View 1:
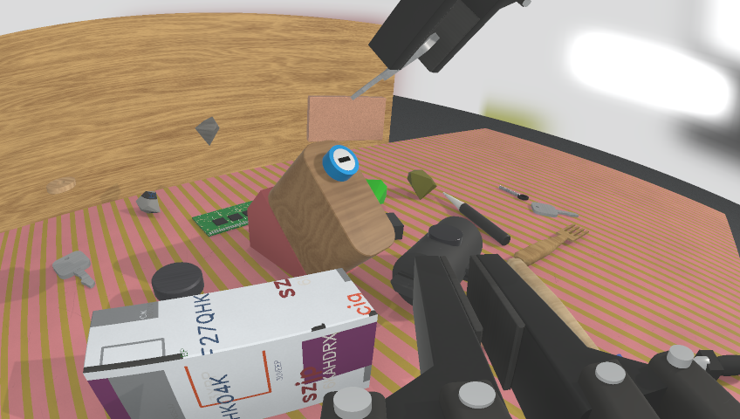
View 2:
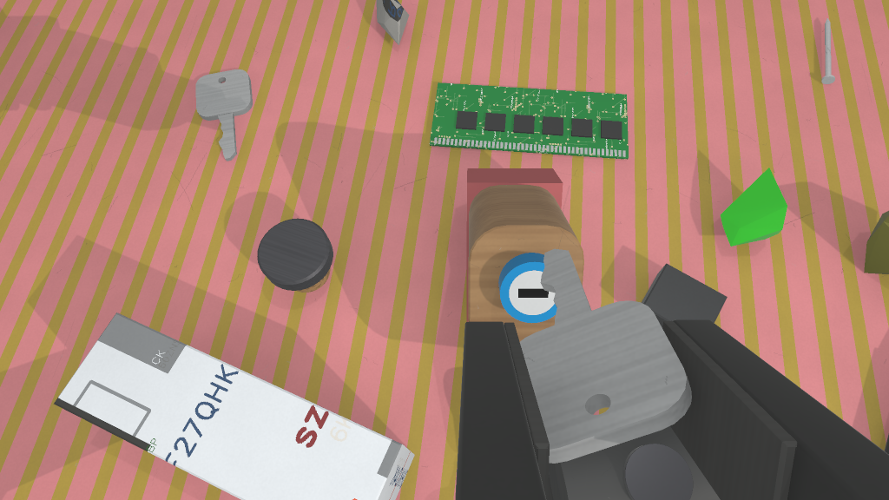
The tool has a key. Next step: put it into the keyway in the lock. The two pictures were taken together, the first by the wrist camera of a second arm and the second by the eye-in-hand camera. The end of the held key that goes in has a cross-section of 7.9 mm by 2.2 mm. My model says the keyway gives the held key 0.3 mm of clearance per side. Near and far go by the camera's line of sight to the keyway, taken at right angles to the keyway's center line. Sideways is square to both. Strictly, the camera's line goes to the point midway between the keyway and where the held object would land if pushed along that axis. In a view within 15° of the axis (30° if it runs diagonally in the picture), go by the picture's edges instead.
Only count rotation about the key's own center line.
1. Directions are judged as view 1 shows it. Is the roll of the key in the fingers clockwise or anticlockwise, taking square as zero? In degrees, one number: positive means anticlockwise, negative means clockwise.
26

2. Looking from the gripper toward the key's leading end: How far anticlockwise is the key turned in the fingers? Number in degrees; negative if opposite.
26

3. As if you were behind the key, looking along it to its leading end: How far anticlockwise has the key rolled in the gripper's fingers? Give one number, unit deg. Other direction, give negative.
26

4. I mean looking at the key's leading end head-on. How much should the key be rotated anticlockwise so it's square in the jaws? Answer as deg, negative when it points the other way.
26
